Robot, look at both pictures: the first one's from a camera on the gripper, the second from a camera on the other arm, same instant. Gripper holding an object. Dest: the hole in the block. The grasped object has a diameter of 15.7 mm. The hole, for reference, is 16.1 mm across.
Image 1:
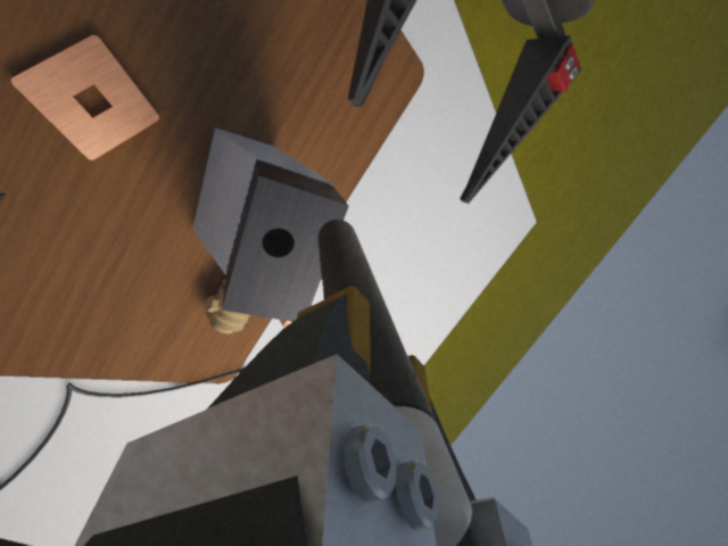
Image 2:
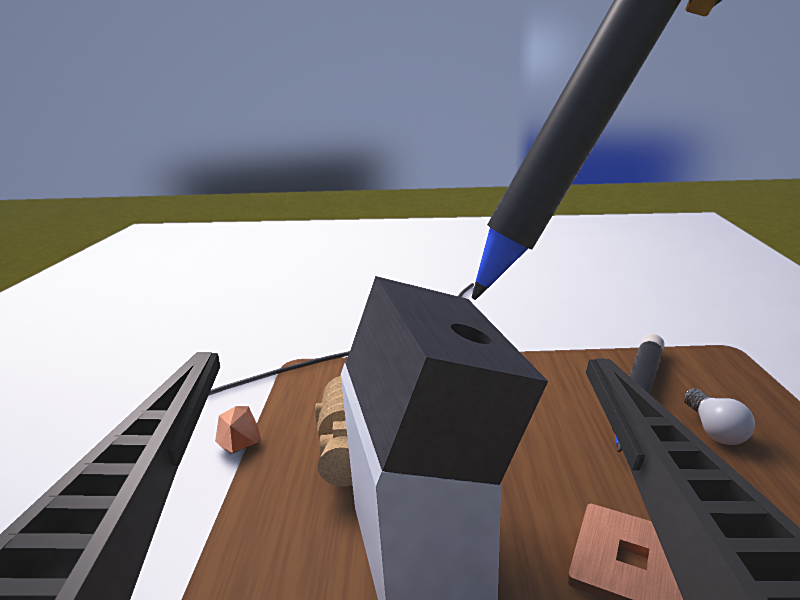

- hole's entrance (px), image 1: x=278, y=243
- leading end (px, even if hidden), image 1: x=333, y=223
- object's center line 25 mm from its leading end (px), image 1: x=337, y=240
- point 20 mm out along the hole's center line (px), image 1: x=281, y=259
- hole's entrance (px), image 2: x=471, y=333
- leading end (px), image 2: x=473, y=298
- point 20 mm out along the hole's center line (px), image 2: x=490, y=285
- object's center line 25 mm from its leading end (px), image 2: x=514, y=228
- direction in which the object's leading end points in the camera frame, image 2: [-0.46, 0.85, 0.25]
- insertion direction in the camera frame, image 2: [-0.32, 0.90, 0.29]
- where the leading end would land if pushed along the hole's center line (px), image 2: x=451, y=354
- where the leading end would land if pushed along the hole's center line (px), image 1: x=325, y=210

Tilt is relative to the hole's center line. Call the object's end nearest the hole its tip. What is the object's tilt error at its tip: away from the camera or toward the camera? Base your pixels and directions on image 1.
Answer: The tip is off by 6.2° away from the camera.

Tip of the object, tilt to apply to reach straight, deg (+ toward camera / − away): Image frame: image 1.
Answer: 6.2°

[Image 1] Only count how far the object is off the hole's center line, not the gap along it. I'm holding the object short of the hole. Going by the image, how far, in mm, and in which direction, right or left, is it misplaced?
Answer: 28.1 mm, right

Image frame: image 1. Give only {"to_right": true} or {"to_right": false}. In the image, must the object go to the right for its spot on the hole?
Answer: {"to_right": false}

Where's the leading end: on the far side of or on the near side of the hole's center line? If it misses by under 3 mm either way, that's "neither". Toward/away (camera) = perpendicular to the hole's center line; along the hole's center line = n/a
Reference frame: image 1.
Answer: near side

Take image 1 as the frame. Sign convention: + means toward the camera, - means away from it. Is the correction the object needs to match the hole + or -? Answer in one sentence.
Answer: The correction is -.

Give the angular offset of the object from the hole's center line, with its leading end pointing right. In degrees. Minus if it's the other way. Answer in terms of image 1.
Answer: +6.3

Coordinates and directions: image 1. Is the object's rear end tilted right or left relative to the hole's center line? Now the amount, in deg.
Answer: left, 6.3°
